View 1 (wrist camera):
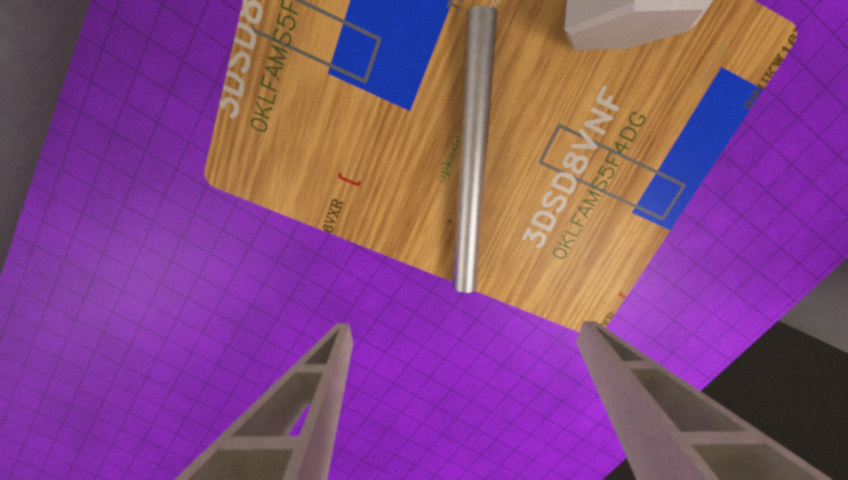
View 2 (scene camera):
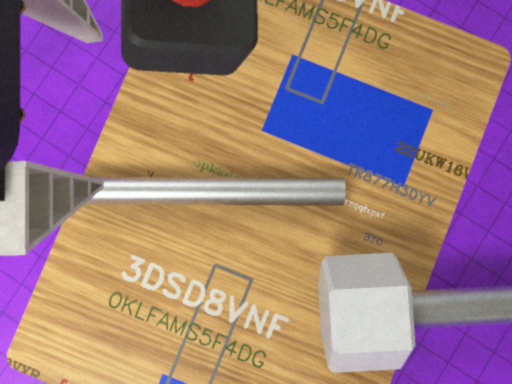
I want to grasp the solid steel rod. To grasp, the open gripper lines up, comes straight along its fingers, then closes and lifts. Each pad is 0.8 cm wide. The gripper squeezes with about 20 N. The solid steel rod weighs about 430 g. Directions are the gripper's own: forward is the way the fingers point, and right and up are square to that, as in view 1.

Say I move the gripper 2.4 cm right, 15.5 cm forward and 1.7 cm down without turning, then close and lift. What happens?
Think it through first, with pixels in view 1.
Open fingertips: (429, 185) and (512, 184)
Their height above the table: 0.7 cm
Way in: clear.
The fingers overlap it by 1.5 cm from their tips.
Width at the pads: 1.9 cm
Once gripped, the pads press on it head-on.
Weight: about 430 g
Center of mass: (471, 165)
The pads can hold that.
Answer: It's held firmly, and lifts cleanly.
